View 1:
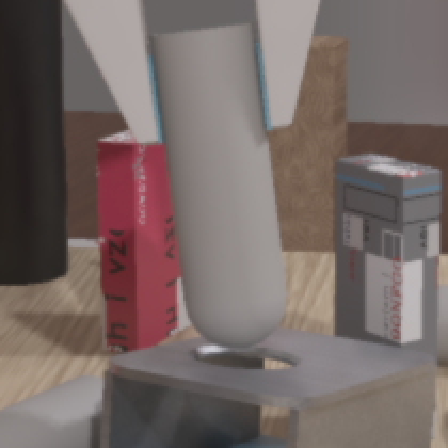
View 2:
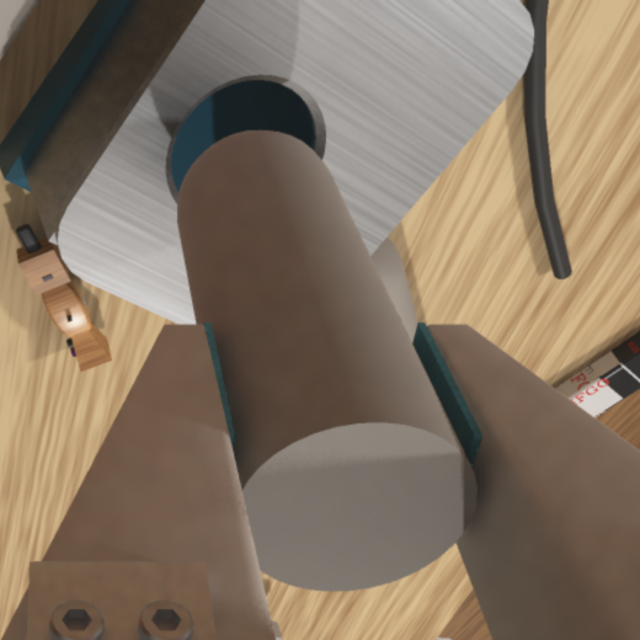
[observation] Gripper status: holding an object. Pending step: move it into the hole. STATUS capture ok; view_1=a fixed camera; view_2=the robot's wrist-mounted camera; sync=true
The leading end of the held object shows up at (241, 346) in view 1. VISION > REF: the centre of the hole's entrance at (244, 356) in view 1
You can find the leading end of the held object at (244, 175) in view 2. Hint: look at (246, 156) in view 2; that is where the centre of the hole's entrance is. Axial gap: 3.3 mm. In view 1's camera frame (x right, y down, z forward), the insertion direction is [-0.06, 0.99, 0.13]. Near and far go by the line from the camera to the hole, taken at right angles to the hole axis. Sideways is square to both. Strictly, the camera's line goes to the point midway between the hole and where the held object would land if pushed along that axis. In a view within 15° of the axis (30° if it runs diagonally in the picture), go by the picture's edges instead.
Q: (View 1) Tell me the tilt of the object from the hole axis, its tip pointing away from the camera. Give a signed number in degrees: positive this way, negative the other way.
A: +1
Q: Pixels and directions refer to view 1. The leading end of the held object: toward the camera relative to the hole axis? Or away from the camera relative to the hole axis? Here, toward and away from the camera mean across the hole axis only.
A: toward
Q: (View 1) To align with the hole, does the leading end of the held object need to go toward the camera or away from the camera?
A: away
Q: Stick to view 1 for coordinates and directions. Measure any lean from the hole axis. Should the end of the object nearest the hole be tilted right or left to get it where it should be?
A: left
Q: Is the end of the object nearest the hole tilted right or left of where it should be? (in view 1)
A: right
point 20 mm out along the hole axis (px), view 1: (249, 288)
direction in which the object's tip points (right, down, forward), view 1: [0.13, 0.98, 0.13]
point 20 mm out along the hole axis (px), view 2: (283, 203)
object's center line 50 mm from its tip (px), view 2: (292, 321)
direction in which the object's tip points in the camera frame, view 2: [0.00, -0.60, 0.80]
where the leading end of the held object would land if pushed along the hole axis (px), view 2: (239, 168)
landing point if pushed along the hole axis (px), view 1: (240, 358)
